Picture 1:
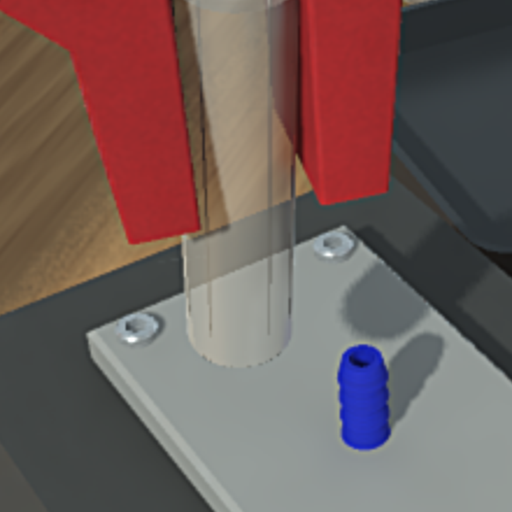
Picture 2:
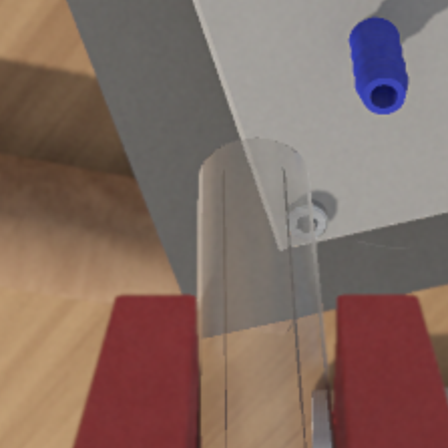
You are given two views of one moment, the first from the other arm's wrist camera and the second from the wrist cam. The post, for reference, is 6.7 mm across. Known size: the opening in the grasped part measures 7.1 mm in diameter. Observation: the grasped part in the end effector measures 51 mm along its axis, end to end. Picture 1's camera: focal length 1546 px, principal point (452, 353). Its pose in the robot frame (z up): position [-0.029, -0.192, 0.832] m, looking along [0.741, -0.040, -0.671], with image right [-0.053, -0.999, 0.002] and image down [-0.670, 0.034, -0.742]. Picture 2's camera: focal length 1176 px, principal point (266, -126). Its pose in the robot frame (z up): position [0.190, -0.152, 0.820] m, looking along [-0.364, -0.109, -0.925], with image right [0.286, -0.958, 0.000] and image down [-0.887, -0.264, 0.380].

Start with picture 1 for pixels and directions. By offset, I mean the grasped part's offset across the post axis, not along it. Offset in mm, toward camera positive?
6.2 mm
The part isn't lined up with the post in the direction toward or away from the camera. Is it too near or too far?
Too near
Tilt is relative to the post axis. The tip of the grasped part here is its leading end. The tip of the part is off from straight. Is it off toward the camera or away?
away
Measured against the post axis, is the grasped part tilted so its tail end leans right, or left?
right
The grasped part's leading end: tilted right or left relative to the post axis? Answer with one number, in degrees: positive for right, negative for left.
-4
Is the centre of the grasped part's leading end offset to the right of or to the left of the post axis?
left
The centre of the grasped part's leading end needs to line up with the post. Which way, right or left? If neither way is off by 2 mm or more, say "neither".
right
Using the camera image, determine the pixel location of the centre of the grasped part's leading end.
(240, 329)
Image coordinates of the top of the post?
(361, 358)
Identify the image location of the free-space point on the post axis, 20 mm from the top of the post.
(355, 234)
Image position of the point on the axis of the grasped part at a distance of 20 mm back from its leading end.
(238, 209)
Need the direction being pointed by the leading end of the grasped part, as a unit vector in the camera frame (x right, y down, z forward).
[-0.09, 0.65, 0.76]
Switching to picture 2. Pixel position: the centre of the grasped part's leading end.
(253, 177)
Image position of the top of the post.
(383, 96)
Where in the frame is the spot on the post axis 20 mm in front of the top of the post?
(401, 202)
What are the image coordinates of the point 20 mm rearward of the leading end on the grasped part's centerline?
(260, 327)
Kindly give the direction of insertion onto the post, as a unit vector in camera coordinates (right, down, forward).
[0.00, -0.38, 0.93]
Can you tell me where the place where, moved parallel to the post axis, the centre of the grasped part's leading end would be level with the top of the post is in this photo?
(254, 116)
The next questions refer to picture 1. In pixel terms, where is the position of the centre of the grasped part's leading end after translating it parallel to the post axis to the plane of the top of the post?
(248, 401)
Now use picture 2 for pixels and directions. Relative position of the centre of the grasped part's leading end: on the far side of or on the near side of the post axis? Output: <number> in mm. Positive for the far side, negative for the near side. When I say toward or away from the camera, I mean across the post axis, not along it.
1.7
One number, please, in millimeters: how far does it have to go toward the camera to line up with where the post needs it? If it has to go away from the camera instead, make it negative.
+1.7 mm
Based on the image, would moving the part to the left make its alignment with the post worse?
Yes
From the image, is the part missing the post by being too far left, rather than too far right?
Yes
